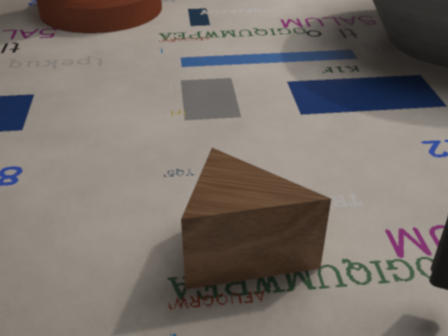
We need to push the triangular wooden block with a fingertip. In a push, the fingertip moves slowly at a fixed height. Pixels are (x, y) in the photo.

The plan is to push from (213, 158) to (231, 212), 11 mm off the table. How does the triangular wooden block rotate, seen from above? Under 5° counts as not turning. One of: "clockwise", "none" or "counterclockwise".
counterclockwise
